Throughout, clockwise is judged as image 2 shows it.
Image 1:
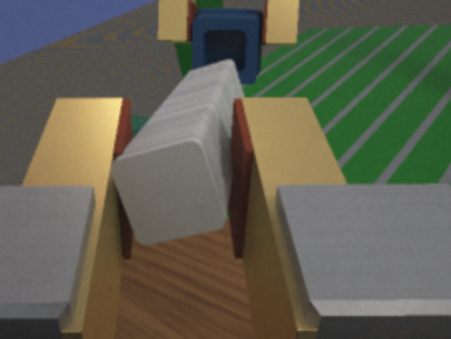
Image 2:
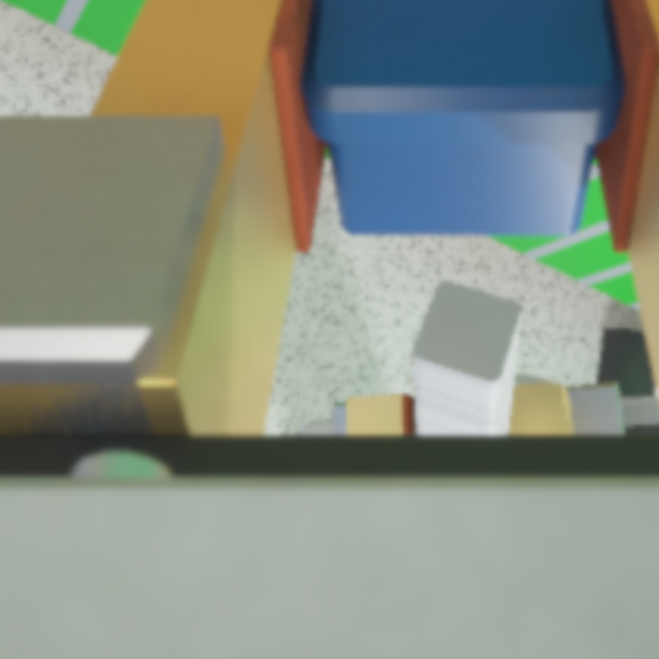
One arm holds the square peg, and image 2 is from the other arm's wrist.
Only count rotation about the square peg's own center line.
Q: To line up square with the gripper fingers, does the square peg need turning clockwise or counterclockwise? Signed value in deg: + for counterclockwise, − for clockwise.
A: 18
